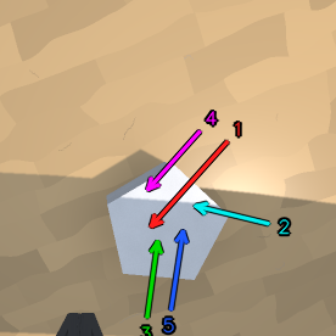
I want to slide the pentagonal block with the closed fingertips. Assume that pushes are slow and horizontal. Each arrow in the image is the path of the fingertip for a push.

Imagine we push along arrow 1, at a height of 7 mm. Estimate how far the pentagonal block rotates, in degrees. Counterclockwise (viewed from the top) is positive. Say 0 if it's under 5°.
0
